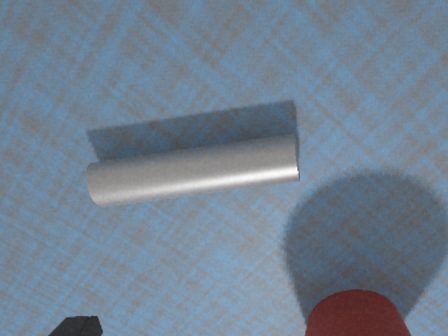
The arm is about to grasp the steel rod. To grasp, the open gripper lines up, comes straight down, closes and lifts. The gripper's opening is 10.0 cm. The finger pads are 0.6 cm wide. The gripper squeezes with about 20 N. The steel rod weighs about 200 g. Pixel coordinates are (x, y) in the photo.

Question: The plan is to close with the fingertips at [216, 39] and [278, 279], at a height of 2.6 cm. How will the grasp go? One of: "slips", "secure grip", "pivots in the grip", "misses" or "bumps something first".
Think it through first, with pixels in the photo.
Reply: Way in: clear.
Between the pads: nothing. They close 0.6 cm short of it.
Answer: misses
